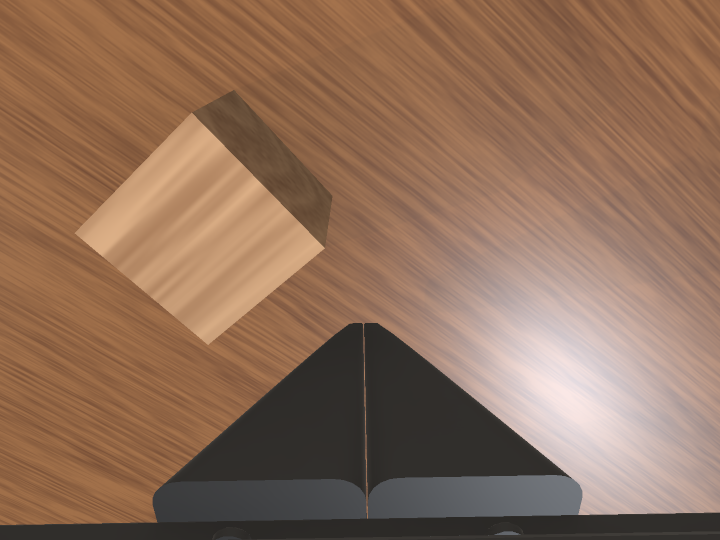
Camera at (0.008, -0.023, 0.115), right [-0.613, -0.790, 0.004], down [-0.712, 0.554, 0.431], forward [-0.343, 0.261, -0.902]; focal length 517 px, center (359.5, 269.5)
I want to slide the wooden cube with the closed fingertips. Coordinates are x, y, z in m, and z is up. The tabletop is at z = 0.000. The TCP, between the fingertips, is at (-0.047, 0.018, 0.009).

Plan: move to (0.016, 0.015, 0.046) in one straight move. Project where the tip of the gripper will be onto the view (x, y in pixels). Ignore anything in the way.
(99, 162)

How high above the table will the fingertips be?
0.046 m

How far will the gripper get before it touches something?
About 0.024 m
